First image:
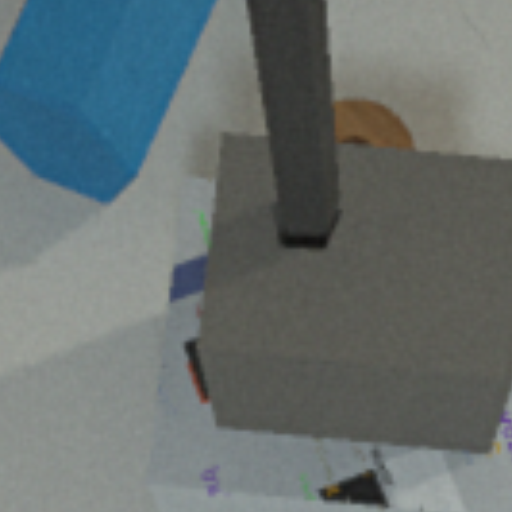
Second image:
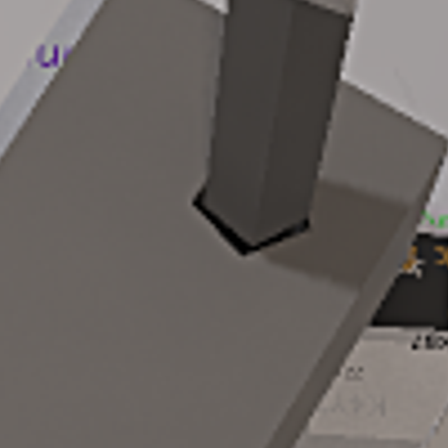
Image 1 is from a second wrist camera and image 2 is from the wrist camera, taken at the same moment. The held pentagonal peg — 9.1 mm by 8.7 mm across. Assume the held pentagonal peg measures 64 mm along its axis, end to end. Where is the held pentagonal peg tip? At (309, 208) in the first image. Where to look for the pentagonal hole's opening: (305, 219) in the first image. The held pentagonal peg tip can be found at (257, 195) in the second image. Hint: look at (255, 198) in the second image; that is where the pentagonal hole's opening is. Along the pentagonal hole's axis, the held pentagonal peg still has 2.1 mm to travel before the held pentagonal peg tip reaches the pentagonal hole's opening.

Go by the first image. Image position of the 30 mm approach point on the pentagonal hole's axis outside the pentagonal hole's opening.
(299, 81)
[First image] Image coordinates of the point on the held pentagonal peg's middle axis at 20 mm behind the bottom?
(298, 122)
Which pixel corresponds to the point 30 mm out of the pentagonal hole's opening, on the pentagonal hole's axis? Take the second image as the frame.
(281, 44)
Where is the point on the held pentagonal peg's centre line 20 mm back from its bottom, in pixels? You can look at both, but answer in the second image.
(276, 86)
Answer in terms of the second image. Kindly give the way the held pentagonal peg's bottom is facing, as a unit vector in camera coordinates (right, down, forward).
[-0.04, 0.25, 0.97]
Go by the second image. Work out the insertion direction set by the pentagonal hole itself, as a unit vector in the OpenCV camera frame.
[-0.04, 0.21, 0.98]
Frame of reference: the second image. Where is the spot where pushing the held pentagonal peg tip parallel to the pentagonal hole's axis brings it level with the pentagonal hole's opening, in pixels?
(256, 205)
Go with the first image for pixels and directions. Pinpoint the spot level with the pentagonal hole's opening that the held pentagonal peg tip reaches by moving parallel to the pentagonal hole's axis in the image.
(309, 216)
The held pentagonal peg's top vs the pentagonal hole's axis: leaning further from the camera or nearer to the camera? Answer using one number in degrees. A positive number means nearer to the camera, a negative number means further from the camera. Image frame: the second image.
-2.6
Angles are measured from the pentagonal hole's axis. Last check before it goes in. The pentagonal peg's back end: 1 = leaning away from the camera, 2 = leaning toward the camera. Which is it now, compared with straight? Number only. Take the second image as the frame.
1
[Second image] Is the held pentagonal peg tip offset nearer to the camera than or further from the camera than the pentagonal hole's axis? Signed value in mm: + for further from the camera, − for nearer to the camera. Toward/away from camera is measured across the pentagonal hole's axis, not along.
-0.6
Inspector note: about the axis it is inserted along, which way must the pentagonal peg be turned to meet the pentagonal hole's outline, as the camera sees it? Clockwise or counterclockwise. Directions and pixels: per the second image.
clockwise
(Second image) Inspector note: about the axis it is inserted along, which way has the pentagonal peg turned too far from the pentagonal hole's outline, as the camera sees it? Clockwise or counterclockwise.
counterclockwise
